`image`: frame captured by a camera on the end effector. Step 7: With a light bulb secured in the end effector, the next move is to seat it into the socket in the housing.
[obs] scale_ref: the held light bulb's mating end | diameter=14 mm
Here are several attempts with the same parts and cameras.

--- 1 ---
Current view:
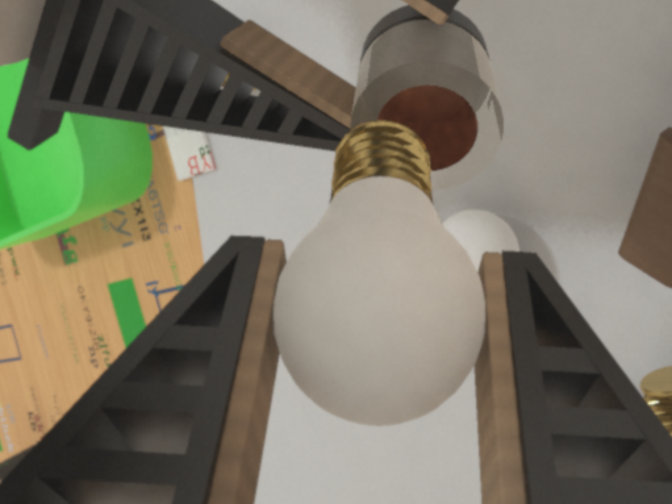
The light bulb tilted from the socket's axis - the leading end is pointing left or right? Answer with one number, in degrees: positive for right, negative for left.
-2
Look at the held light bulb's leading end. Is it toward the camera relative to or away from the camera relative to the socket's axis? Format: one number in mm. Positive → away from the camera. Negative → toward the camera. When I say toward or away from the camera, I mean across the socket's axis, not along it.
3.1
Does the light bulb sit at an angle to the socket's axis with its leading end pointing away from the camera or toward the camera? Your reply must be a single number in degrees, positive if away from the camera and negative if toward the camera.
0
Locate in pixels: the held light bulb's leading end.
(382, 158)
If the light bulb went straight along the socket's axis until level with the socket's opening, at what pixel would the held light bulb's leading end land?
(383, 146)

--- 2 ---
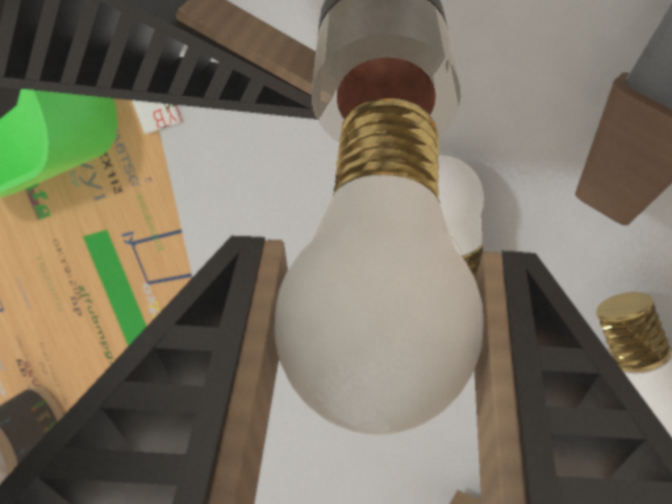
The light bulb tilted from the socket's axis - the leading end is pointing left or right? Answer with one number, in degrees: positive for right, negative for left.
5
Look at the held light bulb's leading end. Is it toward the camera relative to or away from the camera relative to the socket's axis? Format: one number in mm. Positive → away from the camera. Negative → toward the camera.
-0.3
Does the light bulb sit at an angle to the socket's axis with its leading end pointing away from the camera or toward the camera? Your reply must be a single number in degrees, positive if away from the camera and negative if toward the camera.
-6
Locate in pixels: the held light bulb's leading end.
(389, 131)
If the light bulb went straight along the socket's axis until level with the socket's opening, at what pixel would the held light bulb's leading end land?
(387, 98)

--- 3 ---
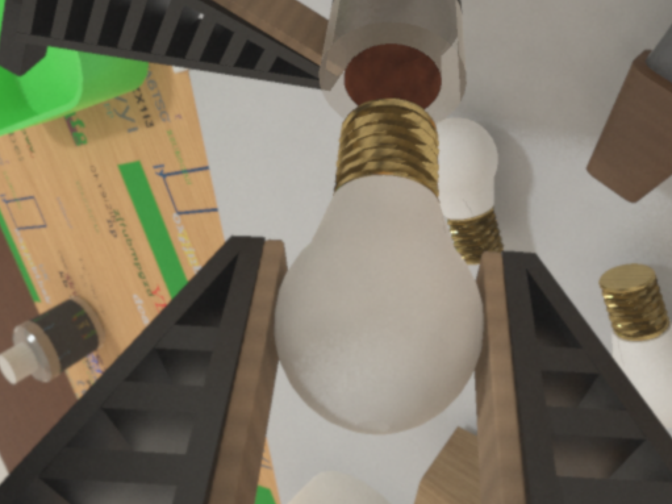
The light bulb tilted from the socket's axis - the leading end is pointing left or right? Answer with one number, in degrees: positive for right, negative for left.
0
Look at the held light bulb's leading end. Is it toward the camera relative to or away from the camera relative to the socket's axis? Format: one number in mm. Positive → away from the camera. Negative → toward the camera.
-0.2
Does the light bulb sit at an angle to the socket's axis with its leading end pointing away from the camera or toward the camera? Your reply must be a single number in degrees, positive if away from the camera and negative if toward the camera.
0
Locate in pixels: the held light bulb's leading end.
(389, 131)
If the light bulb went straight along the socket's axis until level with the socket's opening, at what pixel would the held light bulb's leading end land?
(392, 81)

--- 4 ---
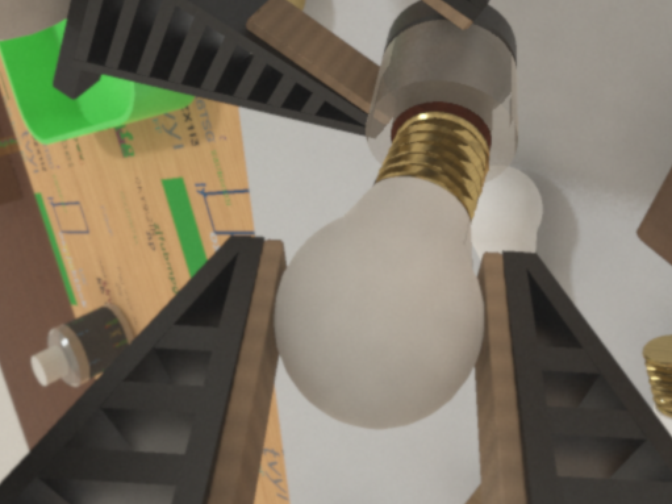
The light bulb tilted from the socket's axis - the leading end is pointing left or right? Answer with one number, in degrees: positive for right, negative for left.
10
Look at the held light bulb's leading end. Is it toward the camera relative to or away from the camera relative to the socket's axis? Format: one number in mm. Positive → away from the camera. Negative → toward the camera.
-1.9
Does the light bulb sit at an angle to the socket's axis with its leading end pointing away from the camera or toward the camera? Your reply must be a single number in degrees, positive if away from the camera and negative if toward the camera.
3
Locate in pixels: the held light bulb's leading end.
(443, 148)
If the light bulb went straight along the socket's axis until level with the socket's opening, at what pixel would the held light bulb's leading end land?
(445, 131)

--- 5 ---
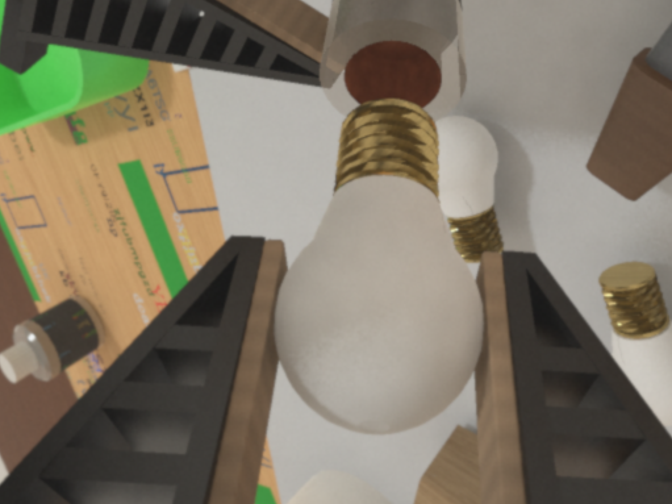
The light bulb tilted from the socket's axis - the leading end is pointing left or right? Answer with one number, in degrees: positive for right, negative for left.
0
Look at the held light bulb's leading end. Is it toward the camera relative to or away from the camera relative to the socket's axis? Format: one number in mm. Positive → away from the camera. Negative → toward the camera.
0.0
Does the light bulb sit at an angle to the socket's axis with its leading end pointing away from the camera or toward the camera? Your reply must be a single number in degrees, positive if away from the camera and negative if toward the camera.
0
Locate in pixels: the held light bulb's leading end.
(389, 131)
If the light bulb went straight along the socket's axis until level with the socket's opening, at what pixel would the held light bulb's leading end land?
(392, 79)

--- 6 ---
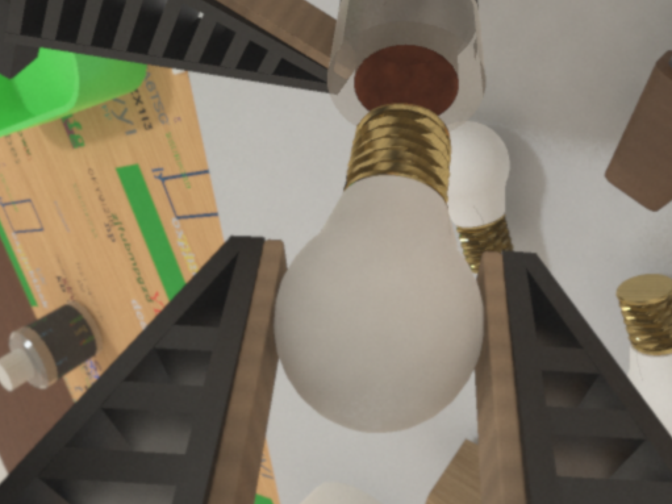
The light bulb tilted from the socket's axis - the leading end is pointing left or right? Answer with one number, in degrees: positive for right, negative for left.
4
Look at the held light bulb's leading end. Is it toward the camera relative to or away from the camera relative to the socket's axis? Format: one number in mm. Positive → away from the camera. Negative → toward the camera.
4.8
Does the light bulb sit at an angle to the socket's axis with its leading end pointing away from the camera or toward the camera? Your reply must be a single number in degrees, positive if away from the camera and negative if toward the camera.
3
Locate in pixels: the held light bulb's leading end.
(403, 137)
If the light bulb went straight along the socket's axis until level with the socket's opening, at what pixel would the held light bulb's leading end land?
(404, 110)

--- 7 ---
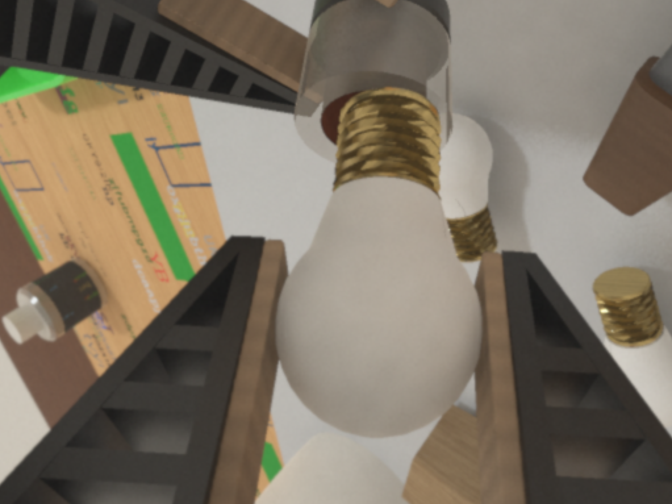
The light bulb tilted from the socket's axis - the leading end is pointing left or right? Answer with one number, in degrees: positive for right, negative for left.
0
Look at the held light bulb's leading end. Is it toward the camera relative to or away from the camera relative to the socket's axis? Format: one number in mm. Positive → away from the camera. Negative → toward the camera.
-3.5
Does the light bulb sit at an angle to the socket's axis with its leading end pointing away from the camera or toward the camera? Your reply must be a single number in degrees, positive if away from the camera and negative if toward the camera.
-2
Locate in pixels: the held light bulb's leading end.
(390, 117)
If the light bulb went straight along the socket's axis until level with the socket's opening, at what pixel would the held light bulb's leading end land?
(391, 111)
